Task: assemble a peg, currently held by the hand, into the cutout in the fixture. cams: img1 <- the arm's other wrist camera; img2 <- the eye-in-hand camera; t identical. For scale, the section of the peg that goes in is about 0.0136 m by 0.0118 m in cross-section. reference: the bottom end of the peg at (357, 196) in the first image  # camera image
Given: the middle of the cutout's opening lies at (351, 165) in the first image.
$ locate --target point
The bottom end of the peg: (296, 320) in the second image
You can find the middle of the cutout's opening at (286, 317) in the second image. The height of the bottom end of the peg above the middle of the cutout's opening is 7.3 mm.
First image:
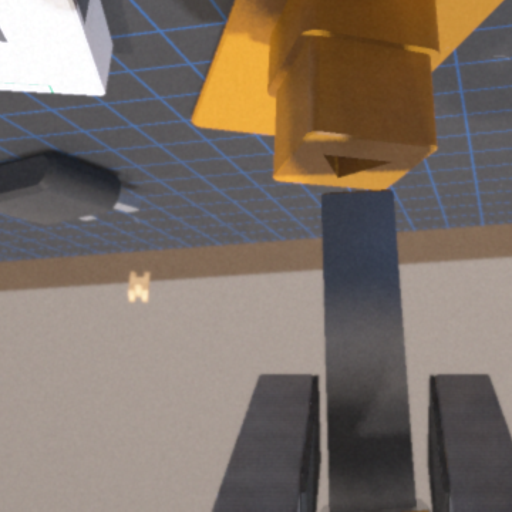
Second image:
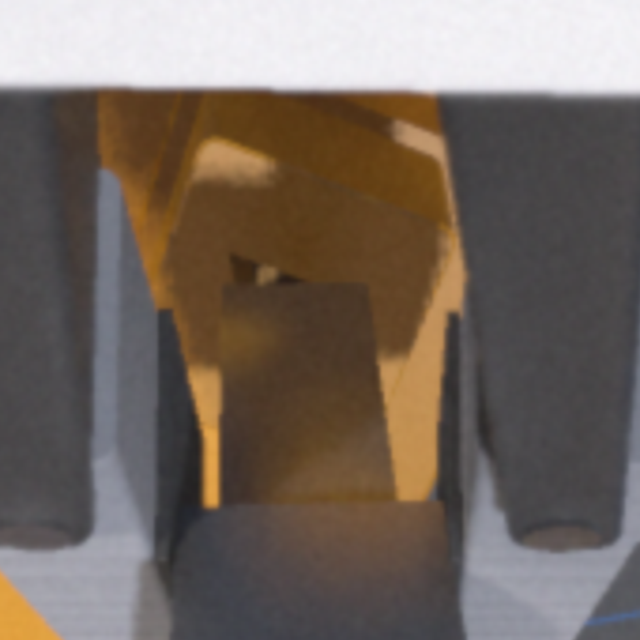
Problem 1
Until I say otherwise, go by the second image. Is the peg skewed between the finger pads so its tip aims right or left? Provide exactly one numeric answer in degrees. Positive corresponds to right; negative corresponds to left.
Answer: -3
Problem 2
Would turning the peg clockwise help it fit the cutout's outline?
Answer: Yes.
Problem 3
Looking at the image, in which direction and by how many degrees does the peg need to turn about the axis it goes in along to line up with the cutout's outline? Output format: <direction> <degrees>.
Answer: clockwise 21
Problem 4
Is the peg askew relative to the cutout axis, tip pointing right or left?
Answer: Left
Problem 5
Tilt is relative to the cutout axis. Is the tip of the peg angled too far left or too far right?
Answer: Too far left
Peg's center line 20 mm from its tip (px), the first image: (362, 303)
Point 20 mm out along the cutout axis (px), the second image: (284, 407)
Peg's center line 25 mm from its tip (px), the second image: (303, 442)
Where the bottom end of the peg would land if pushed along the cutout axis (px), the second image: (296, 290)
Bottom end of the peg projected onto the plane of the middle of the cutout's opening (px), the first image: (356, 160)
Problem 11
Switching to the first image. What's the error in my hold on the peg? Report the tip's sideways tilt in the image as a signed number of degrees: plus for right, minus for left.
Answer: -2°
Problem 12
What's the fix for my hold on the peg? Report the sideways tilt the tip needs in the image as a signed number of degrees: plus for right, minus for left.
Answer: 2°
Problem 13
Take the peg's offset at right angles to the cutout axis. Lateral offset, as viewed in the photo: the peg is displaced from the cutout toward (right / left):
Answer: Right
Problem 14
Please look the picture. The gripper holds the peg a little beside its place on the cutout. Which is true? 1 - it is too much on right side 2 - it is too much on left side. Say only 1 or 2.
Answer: 1
